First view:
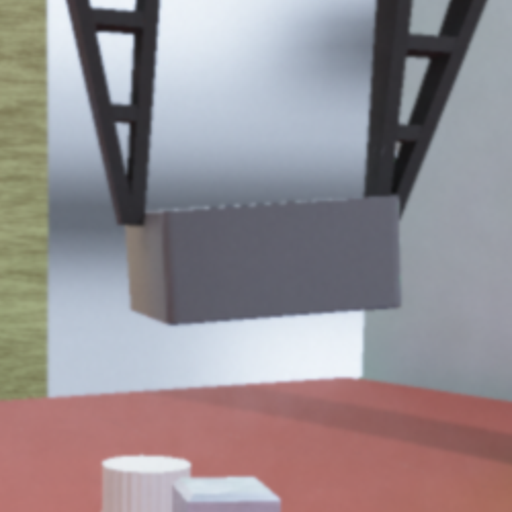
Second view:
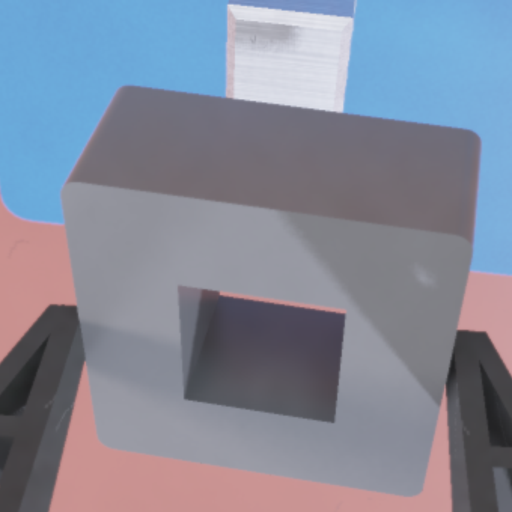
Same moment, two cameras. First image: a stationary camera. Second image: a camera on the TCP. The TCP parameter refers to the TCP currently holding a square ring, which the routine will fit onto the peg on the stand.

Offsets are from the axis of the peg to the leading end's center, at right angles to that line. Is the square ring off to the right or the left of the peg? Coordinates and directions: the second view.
It's off to the right.
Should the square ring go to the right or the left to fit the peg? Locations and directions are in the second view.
It should go to the left.
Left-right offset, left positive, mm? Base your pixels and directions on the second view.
-4.2 mm
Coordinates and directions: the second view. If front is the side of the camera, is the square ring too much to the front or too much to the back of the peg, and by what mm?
Too much to the back, 3.6 mm.
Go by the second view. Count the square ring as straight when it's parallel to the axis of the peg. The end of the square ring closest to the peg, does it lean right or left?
It leans right.
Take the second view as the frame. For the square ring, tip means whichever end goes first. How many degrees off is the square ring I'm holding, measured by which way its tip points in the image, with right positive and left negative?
4°
